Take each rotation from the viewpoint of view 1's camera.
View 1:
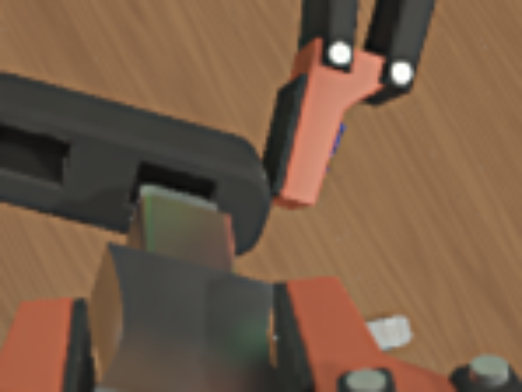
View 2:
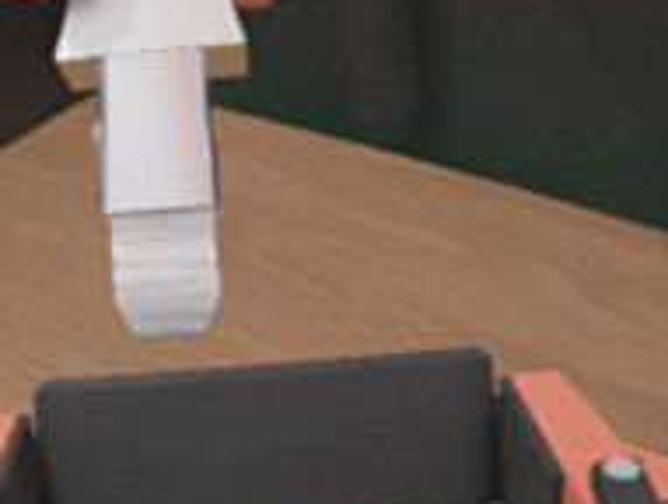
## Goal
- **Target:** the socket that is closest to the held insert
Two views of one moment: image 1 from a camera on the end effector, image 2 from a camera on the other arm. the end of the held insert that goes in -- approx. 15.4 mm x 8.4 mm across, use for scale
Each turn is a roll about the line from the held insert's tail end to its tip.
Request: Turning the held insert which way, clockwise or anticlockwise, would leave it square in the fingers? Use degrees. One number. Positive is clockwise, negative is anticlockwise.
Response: -21
